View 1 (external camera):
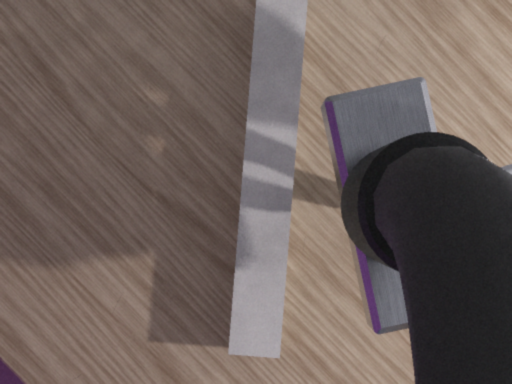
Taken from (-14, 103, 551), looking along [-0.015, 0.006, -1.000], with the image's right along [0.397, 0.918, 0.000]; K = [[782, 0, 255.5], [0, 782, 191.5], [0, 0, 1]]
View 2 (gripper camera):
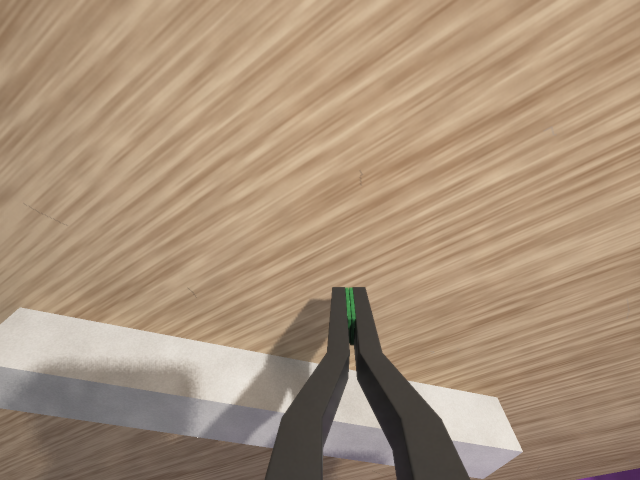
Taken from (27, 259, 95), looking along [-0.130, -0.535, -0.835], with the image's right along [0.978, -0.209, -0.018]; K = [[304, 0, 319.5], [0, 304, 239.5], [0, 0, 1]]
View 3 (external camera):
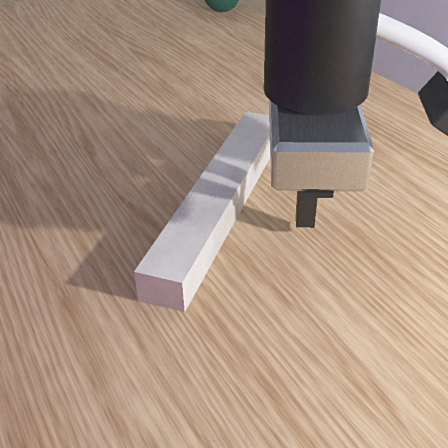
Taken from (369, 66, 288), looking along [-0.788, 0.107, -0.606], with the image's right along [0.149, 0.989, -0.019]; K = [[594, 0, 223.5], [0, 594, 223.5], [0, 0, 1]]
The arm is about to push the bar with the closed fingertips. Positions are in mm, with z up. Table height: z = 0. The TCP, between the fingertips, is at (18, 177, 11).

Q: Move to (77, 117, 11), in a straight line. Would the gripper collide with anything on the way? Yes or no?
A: No

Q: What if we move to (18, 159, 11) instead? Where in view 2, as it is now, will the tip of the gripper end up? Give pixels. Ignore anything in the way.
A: (355, 331)

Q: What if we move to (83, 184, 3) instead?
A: (521, 246)

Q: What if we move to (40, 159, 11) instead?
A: (409, 324)
